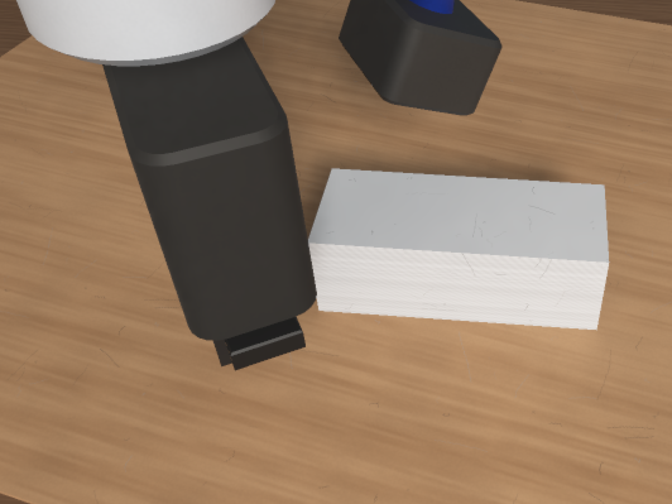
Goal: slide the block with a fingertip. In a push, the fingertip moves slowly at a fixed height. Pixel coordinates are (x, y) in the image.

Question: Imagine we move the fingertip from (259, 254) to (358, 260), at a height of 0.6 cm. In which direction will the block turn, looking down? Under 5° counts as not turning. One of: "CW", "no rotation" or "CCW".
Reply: no rotation

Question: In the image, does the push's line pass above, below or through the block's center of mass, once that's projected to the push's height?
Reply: Through it

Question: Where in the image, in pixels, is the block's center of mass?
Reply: (461, 247)
